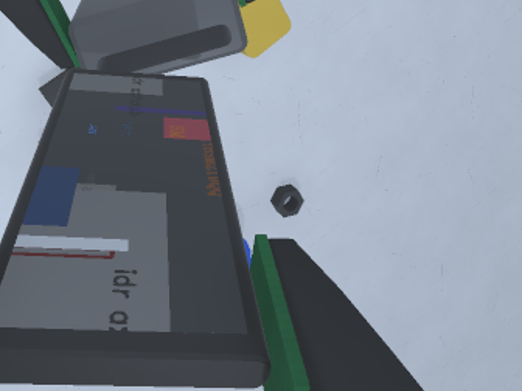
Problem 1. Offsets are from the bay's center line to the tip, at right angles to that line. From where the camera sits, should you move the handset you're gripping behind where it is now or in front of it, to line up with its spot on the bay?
In front

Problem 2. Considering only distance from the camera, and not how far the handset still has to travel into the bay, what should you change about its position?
Move it closer to the camera

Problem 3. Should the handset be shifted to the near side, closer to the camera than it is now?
Yes

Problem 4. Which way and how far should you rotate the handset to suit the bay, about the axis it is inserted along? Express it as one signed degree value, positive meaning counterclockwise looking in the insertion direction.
+21°

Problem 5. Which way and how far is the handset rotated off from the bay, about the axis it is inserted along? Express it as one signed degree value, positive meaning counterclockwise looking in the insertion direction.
-21°

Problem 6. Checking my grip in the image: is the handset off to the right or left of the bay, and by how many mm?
Left, 9.5 mm

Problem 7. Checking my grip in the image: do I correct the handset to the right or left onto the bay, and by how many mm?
Right, 9.5 mm

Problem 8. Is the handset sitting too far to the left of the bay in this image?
Yes
